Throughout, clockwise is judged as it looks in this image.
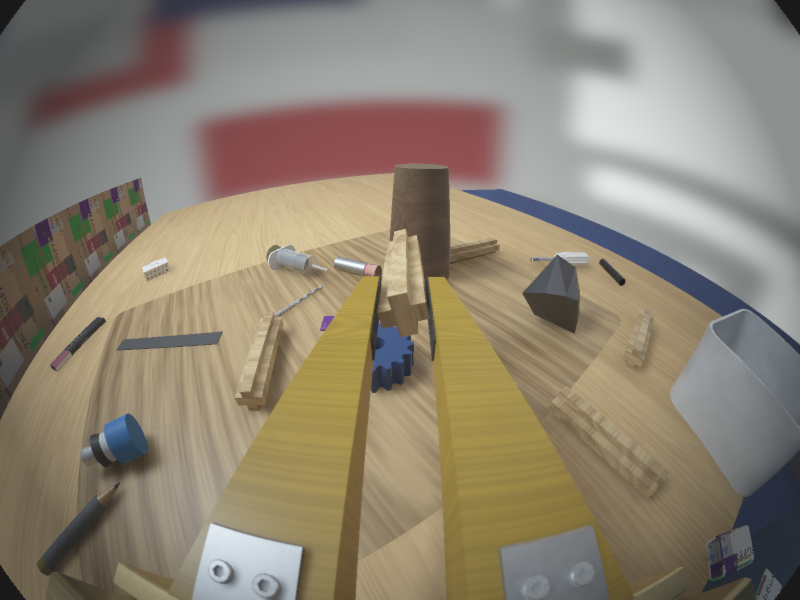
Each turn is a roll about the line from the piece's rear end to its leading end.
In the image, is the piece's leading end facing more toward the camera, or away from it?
Away
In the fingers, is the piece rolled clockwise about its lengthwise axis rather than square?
No
